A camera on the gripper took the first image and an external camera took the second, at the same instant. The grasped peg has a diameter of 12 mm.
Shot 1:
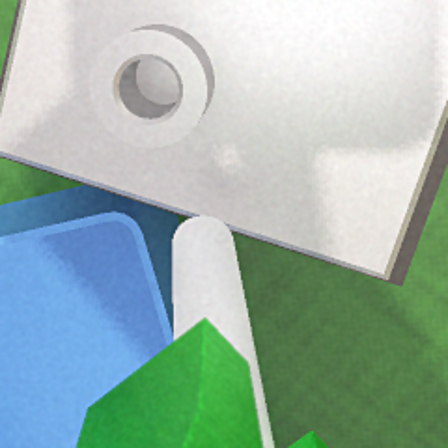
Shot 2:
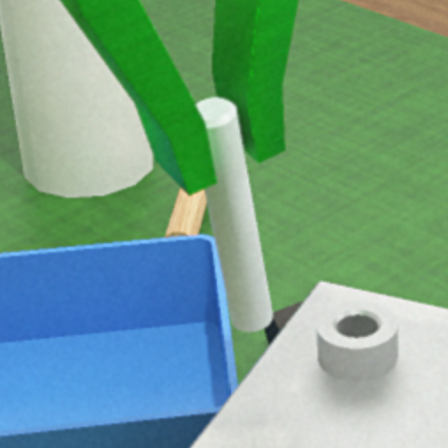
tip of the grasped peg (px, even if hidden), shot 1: (202, 241)
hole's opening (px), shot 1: (147, 89)
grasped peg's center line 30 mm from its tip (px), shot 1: (210, 317)
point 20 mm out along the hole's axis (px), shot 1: (125, 108)
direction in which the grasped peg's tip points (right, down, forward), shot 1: [0.00, -0.25, 0.97]
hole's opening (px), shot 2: (357, 323)
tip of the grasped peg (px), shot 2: (252, 320)
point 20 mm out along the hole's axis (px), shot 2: (356, 267)
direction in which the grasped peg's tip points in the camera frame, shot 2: [0.09, 0.76, 0.64]
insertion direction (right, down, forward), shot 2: [0.01, 0.86, 0.51]
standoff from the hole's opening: 8.0 mm
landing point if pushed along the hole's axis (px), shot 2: (254, 342)
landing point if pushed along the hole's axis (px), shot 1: (207, 228)

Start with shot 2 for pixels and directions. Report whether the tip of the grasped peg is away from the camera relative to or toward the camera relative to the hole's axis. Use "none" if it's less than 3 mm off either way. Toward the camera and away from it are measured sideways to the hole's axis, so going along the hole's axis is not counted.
toward

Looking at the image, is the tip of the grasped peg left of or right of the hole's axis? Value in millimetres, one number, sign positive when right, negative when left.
-30.5

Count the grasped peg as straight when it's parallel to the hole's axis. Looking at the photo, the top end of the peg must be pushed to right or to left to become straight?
right

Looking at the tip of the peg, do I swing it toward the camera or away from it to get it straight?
Toward

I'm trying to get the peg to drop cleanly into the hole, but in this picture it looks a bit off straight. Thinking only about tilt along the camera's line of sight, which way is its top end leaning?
Toward the camera

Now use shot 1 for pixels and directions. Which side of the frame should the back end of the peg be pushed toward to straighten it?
Left

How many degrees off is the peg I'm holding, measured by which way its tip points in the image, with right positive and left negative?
-10°
